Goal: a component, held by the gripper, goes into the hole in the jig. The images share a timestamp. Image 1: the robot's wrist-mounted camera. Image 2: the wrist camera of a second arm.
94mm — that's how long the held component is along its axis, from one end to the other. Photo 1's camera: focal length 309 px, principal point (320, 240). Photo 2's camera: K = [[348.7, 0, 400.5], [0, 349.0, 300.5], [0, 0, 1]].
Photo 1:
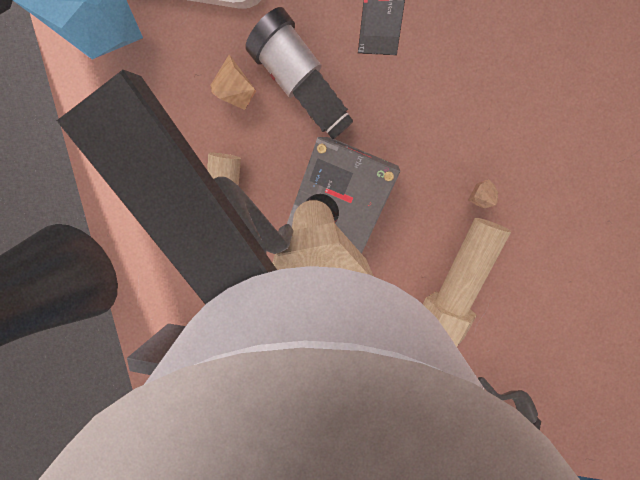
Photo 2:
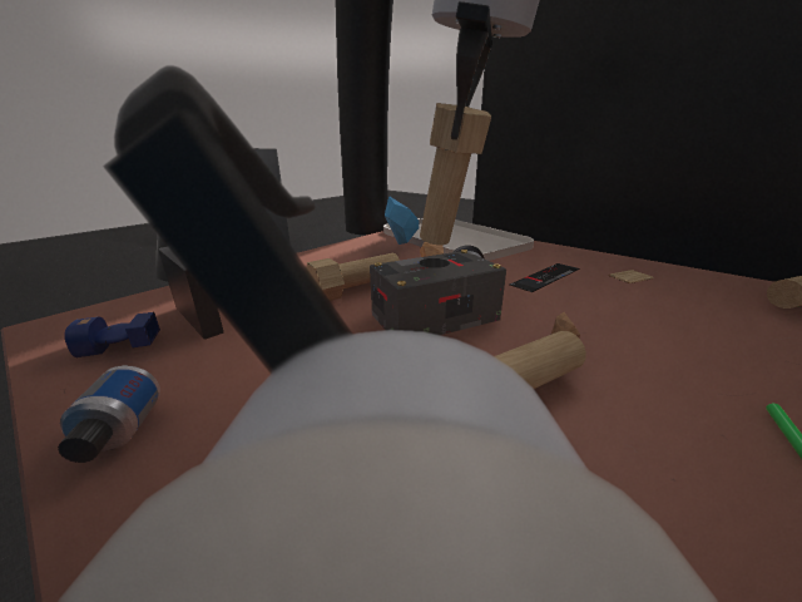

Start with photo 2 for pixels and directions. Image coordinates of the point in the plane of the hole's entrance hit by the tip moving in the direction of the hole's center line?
(433, 262)

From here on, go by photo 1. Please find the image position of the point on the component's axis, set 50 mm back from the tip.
(315, 249)

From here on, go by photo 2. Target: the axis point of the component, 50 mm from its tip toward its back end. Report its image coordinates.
(448, 176)

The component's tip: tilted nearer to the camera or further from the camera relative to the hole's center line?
further

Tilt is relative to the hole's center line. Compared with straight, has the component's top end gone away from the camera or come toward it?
Toward

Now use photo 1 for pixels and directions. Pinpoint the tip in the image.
(313, 219)

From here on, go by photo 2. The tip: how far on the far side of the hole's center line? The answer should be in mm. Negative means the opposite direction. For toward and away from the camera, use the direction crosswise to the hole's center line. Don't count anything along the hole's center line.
+0.1

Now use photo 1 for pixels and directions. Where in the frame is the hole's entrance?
(320, 212)

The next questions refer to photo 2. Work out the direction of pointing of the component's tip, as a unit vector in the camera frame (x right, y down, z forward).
[-0.15, 0.80, 0.58]

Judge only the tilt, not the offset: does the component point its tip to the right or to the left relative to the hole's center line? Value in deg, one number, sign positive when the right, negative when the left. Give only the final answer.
-10

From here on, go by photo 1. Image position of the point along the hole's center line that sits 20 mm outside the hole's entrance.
(314, 219)

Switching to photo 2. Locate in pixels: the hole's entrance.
(434, 262)

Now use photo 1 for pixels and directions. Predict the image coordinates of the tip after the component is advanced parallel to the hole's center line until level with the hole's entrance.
(320, 212)

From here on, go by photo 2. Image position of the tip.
(434, 237)
